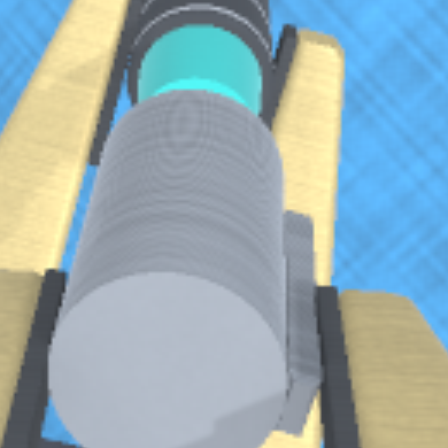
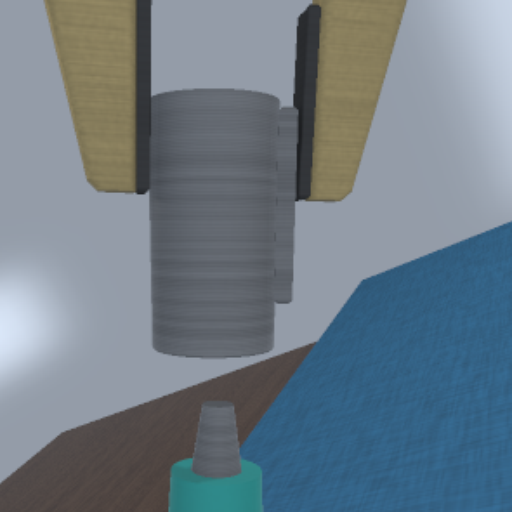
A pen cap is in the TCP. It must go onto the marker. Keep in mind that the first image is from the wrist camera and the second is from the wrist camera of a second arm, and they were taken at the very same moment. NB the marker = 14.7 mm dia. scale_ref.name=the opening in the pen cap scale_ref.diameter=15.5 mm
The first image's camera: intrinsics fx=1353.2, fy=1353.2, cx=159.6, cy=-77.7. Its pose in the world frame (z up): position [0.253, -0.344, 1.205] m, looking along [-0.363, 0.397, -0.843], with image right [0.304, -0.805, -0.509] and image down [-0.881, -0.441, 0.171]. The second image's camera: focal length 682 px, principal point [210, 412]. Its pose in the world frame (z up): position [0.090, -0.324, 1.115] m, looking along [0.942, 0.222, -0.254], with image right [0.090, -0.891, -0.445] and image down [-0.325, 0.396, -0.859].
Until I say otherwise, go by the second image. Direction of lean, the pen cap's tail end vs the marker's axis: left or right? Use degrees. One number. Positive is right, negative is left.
-1.1
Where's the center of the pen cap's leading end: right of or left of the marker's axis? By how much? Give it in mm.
0.9 mm left
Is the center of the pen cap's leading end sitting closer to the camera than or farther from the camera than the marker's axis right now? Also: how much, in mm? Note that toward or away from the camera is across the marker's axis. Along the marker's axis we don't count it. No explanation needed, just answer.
3.9 mm farther
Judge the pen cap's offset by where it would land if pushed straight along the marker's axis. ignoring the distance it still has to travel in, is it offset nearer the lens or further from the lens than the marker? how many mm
further from the lens, 3.9 mm
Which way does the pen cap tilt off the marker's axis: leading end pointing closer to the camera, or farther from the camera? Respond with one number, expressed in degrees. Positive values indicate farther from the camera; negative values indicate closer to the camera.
1.0
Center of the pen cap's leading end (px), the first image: [191, 172]
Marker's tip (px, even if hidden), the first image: [193, 175]
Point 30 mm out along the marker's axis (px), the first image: [181, 341]
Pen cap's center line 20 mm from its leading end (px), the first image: [178, 283]
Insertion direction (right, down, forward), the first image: [0.06, -0.27, 0.96]
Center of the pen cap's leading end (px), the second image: [213, 347]
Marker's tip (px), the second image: [217, 403]
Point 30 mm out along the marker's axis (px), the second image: [223, 181]
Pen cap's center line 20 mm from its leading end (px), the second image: [213, 203]
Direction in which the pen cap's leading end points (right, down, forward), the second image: [0.00, 0.97, 0.25]
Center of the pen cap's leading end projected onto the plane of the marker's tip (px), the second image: [212, 397]
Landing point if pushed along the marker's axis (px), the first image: [194, 139]
